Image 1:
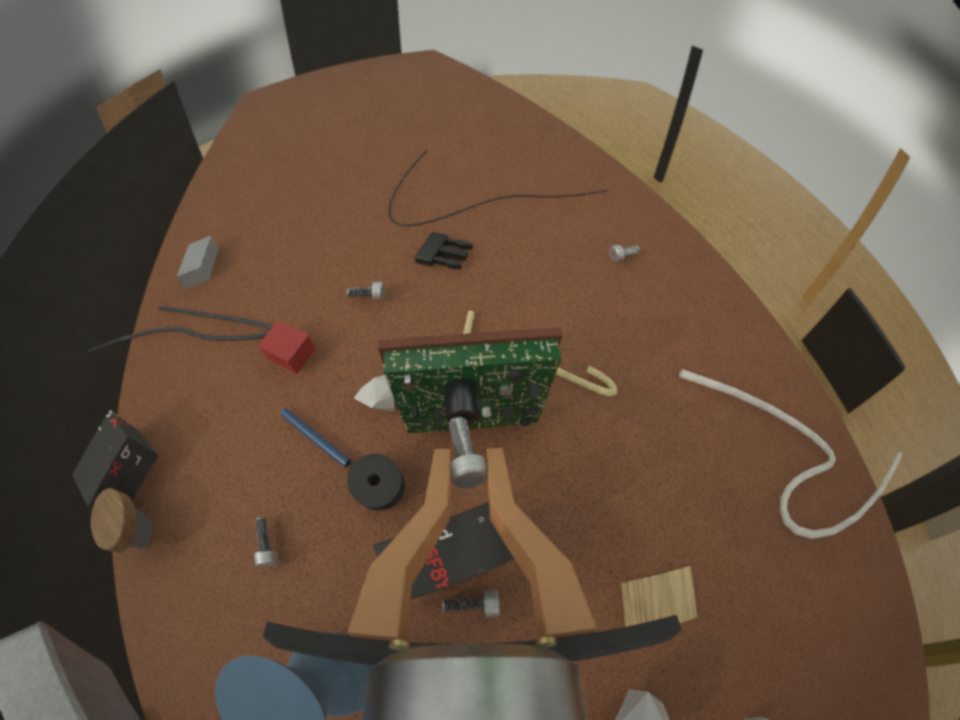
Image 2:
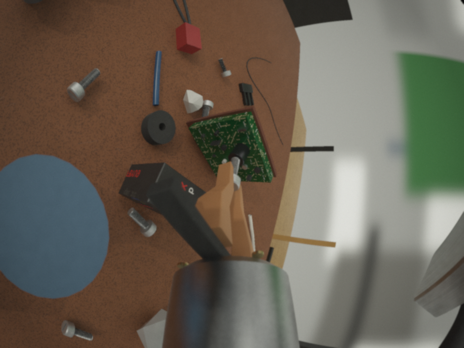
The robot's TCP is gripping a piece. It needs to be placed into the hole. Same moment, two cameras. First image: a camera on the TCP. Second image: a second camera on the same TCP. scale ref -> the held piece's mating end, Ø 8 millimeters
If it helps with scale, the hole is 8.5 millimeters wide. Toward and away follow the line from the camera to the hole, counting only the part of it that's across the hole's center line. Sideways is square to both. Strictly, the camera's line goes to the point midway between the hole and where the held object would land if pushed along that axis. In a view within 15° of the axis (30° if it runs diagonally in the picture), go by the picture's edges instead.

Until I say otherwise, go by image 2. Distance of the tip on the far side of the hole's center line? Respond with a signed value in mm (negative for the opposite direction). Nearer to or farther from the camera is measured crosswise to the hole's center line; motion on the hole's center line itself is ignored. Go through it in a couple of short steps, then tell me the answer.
Image 2: tip at (235, 160), hole at (235, 160)
Image 1: tip at (457, 422), hole at (463, 418)
Let g be the gap along the axis, d the offset away from image 2's camera, and s the offset to the right in image 2
s ≈ -0.2 mm
In image 2 it looks -0.1 mm out along the axis: 0.76 g + 0.65 d = -0.1
In image 1 it looks -2.6 mm across the axis (right is positive): 0.69 d + 0.72 s = -2.6
Solving: g = 2.9 mm, d = -3.6 mm
Final answer: -3.6
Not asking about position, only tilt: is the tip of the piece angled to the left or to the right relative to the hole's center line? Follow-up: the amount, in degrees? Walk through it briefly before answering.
Tip at (235, 160)
10 mm back along its center line: (233, 168)
If it were straight, that would be at (230, 167)
The difference has a component of 2.8 px to the right
At about 1.18 px/mm, that's 2.8 / 1.18 = 2.4 mm
Its rear end leans asin(2.4 / 10) = 14° that way, so its tip points to the left
Final answer: 14° left
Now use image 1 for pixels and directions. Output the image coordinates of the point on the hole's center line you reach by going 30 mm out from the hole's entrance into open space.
(468, 483)
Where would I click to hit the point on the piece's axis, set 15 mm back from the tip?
(464, 450)
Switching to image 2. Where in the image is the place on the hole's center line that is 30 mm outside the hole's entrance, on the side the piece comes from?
(220, 184)
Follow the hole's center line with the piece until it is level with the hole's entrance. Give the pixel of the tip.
(236, 158)
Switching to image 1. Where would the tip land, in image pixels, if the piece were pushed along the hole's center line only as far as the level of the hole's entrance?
(457, 416)
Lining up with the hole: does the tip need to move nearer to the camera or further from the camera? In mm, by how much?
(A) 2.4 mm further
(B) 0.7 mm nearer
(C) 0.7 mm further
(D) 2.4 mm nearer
A
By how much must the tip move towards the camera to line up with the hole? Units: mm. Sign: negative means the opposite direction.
-2.4
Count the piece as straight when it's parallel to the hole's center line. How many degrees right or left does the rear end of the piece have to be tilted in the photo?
7° left.
